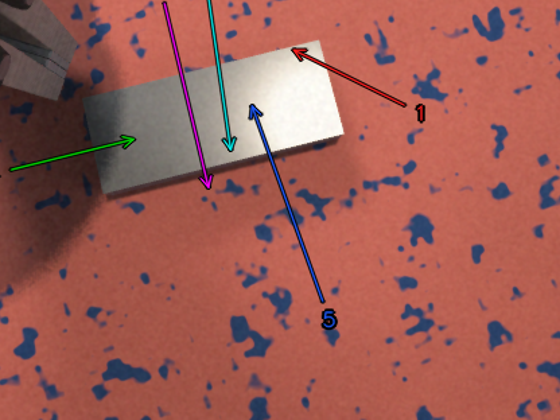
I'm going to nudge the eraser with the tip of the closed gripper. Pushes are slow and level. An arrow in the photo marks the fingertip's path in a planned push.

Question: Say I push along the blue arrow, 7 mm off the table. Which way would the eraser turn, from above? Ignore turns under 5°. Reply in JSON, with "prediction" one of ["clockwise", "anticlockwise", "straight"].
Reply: {"prediction": "anticlockwise"}
